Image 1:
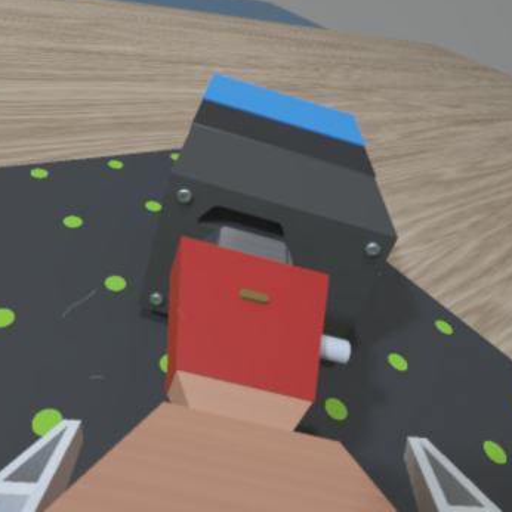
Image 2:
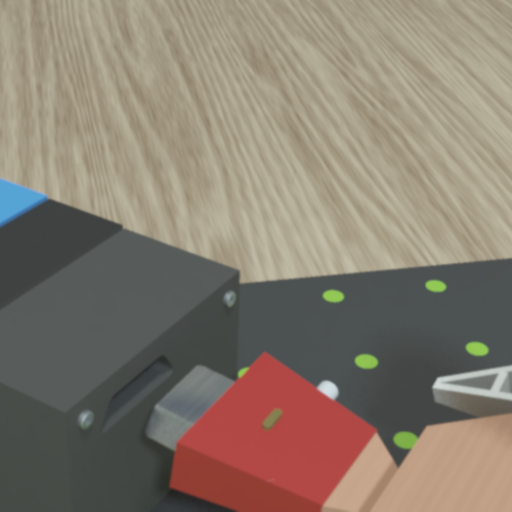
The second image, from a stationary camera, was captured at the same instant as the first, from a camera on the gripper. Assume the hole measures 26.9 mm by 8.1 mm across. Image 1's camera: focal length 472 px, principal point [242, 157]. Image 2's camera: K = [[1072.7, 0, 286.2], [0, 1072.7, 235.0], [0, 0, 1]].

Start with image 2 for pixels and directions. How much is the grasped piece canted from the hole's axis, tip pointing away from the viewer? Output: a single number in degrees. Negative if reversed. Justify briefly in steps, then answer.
If it were straight, the grasped piece would be seen about 63° from end-on
It's seen about 70° from end-on
Its back end leans 70 - 63 = 7° away from the viewer, so its tip points toward the viewer
So: -7
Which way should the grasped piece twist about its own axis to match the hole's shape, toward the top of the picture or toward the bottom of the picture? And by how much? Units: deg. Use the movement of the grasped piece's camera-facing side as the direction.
1 deg down
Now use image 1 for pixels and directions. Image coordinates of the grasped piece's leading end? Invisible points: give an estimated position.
[251, 242]
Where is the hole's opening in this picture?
[244, 225]
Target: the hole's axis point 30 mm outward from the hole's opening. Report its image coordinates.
[235, 297]
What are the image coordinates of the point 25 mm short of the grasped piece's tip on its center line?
[245, 319]
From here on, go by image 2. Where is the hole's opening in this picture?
[138, 389]
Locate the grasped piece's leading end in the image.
[176, 393]
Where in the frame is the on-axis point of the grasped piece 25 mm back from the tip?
[272, 443]
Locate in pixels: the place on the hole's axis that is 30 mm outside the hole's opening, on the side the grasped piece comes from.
[249, 438]
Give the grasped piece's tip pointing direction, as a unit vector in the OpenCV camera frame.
[-0.87, -0.38, 0.32]
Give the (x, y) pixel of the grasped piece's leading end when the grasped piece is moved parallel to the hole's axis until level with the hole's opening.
[143, 379]
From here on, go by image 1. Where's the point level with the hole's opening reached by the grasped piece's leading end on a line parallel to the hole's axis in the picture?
[252, 223]
